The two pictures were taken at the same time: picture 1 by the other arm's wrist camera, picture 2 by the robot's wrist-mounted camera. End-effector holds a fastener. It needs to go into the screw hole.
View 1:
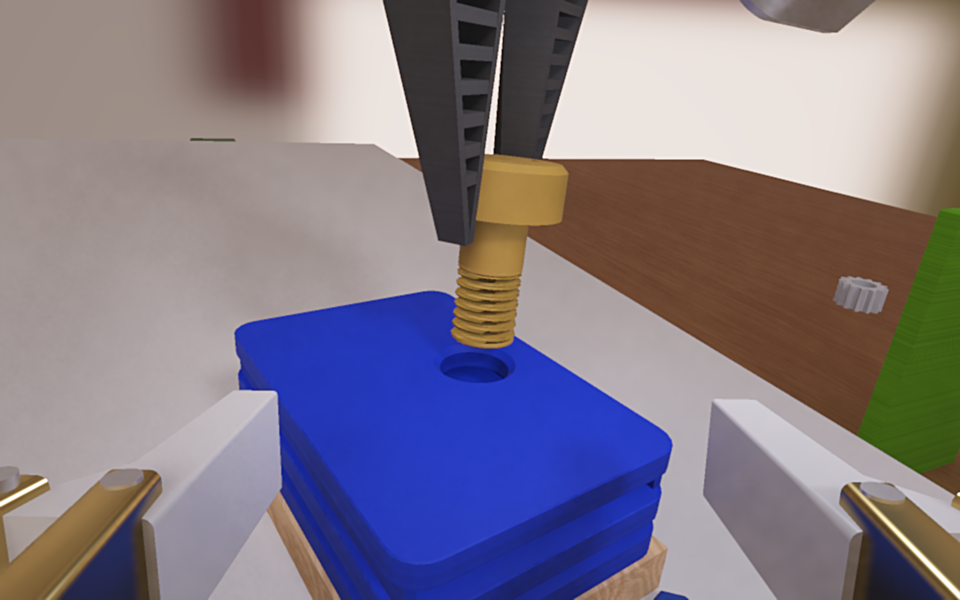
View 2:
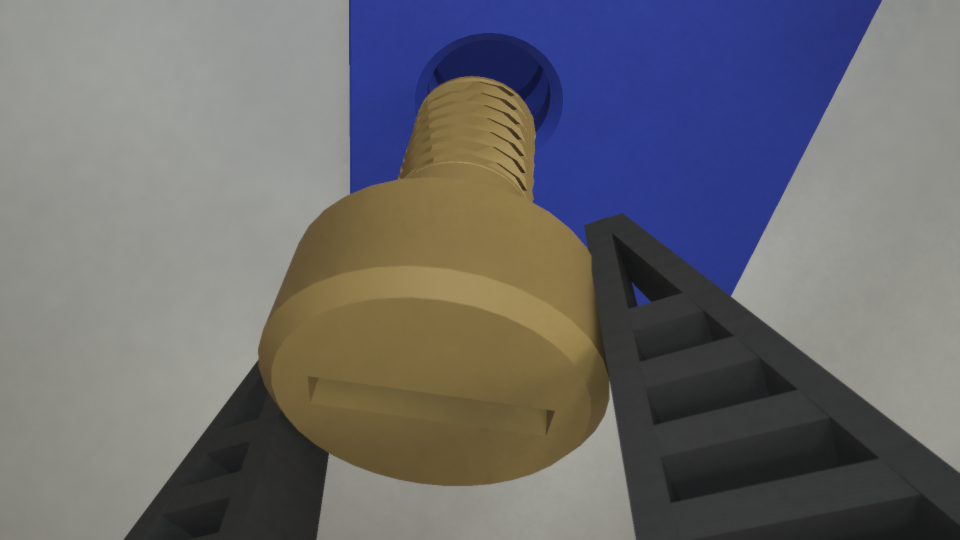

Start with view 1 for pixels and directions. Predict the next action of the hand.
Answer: Swing the fastener's tail end 5° towards the camera, pivoting on its leading end. Shift the fastener 2 mm left and 2 mm towards the camera. Then guide it straight in.
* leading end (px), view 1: (482, 337)
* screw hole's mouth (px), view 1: (474, 362)
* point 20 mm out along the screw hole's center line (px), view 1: (479, 303)
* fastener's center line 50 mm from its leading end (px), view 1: (500, 174)
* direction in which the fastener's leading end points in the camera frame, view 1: [-0.11, 0.95, 0.29]
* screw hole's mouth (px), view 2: (488, 105)
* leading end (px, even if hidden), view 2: (475, 128)
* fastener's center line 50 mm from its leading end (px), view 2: (435, 374)
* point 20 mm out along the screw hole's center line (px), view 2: (490, 169)
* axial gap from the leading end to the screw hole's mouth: 8 mm
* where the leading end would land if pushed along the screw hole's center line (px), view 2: (475, 104)
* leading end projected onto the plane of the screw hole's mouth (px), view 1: (480, 360)
